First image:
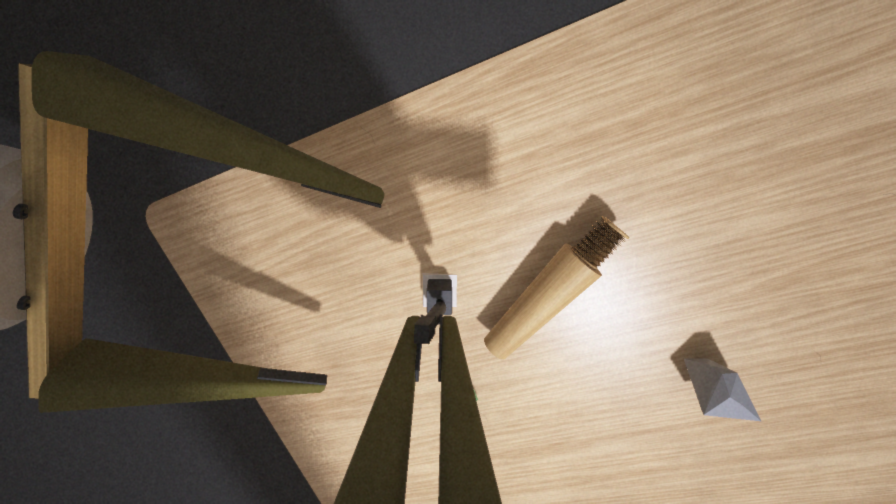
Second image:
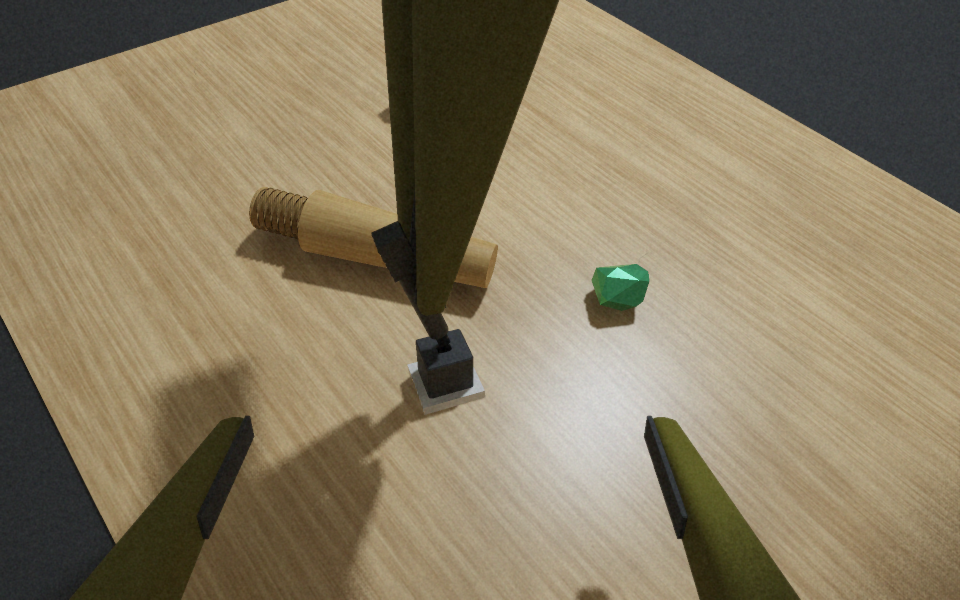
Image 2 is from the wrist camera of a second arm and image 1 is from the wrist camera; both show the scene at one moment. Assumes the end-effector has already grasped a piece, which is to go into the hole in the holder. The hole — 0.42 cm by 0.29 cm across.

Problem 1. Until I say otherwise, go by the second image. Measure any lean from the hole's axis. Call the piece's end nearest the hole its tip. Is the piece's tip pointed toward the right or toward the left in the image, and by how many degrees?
Toward the right, 13°
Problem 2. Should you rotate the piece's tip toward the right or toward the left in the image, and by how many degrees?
Toward the left, 13°
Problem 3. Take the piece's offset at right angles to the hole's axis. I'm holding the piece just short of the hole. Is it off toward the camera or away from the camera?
It's off away from the camera.
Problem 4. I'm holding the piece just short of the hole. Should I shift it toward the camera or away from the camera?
I should shift it toward the camera.
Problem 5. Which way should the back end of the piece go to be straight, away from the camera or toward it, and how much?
Away from the camera, 12 degrees.
